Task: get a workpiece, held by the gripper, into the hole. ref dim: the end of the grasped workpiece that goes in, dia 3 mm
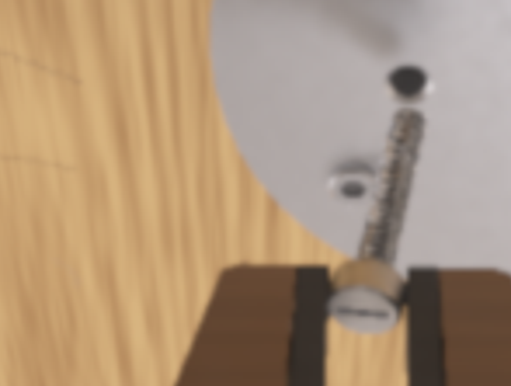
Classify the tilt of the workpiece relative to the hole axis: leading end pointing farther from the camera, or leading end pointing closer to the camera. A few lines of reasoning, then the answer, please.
If it were straight, the workpiece would be seen about 39° from end-on
It's seen about 44° from end-on
Its tail end leans 44 - 39 = 5° farther from the camera, so its leading end points closer to the camera
Answer: closer
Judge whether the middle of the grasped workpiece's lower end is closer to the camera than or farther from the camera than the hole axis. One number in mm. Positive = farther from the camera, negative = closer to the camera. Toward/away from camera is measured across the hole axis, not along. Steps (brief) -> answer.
Leading end at (409, 119), hole at (408, 84)
Gap along the axis ≈ 6.0 mm
Pushed straight in, it lands at (409, 74)
Its miss has a component of 10.2 px closer to the camera
Scale that way ≈ 9.54 px/mm
Offset = 10.2 / 9.54 = 1.1 mm
Answer: -1.1
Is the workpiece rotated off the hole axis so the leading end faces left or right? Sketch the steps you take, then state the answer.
Leading end at (409, 119)
20 mm back along its center line: (364, 307)
If it were straight, that would be at (412, 295)
The difference has a component of 48.9 px left
At about 13.78 px/mm, that's 48.9 / 13.78 = 3.5 mm
Its tail end leans asin(3.5 / 20) = 10° that way, so its leading end points right
Answer: right
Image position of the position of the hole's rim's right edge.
(427, 84)
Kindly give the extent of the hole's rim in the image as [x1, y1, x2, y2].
[389, 69, 427, 100]
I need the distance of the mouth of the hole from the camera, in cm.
10.9 cm
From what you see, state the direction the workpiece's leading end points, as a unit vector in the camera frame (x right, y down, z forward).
[0.18, -0.80, 0.58]
